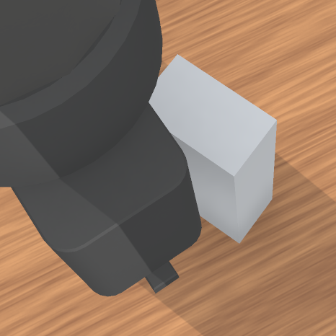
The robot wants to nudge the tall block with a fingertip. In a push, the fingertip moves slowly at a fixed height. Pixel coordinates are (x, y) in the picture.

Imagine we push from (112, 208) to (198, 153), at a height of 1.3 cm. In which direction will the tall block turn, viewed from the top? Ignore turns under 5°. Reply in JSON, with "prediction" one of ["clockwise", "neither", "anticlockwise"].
{"prediction": "clockwise"}
